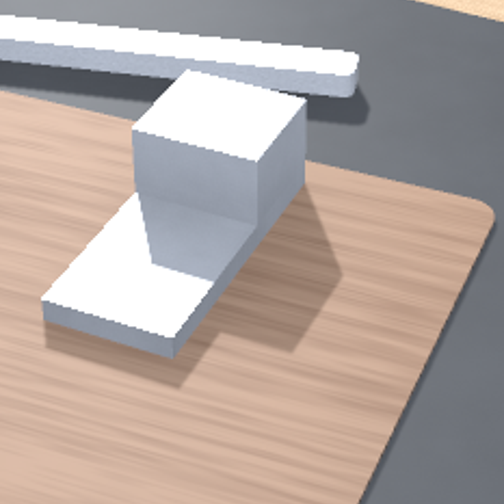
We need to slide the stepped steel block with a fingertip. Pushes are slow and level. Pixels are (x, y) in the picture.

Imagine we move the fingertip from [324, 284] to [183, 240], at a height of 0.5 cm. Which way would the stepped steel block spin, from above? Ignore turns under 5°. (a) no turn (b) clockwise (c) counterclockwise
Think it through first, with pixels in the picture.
In the picture, it goes mostly left.
The center of mass is at [203, 187]. Projected to the push's height, it's at [203, 210].
The push's line passes below the center of mass.
Pushing left, below the center of mass, turns it clockwise.
Answer: b
